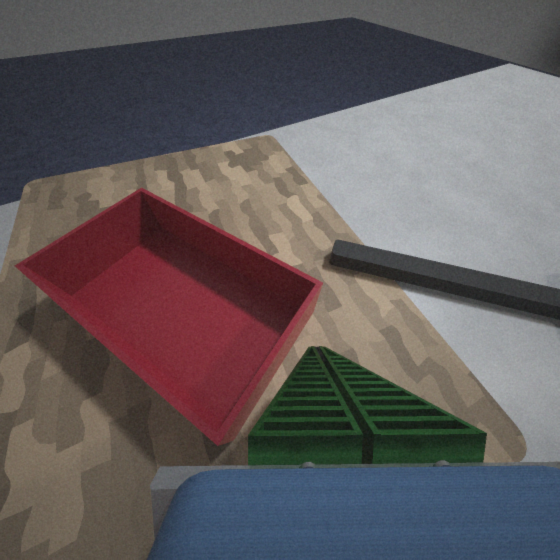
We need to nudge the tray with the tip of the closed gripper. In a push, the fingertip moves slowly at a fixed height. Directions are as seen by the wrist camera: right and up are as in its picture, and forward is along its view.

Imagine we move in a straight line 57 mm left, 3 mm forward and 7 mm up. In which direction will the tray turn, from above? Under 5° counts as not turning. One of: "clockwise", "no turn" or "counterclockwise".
clockwise

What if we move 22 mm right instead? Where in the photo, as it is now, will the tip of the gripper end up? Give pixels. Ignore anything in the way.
(351, 358)

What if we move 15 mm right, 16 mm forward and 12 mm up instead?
(334, 333)

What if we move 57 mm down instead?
(316, 450)

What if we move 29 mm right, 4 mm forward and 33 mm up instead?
(360, 304)

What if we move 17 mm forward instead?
(312, 349)

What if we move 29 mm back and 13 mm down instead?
(325, 404)

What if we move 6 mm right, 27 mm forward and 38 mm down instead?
(318, 396)
